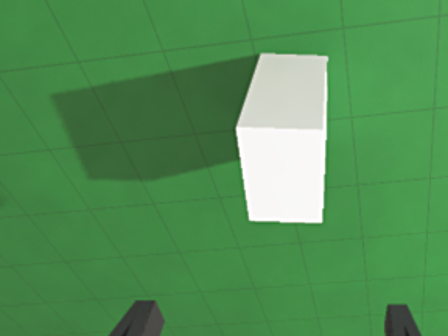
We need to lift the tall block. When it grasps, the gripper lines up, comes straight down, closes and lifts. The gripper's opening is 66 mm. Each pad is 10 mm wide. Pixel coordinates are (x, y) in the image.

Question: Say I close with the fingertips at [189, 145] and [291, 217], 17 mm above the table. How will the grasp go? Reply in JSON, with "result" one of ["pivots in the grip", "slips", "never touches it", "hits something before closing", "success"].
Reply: {"result": "never touches it"}
